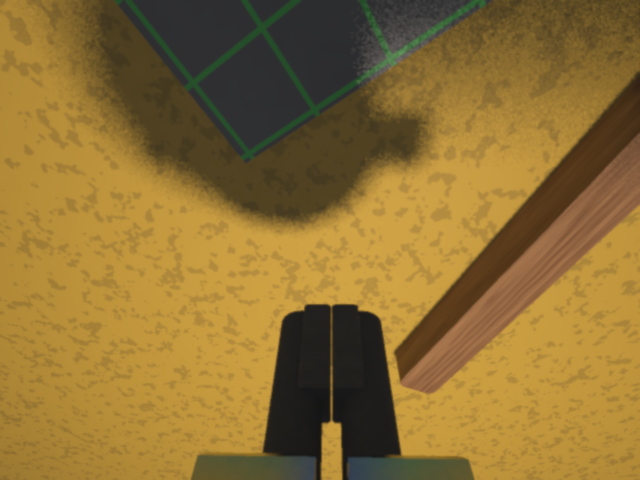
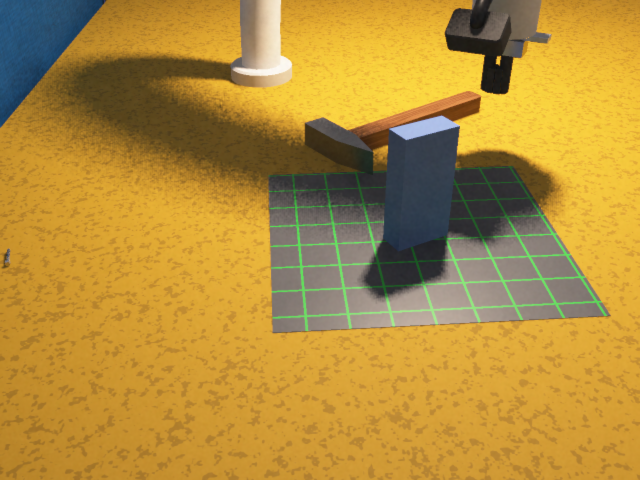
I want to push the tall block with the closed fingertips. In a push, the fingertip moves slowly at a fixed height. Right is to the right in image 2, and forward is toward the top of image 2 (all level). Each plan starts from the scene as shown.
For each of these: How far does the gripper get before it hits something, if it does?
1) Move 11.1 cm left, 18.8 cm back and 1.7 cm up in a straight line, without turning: About 17.5 cm
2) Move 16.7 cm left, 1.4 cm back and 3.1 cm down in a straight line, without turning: All the way
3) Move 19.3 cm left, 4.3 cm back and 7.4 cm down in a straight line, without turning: About 14.8 cm
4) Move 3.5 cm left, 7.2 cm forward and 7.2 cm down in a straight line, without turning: About 9.6 cm
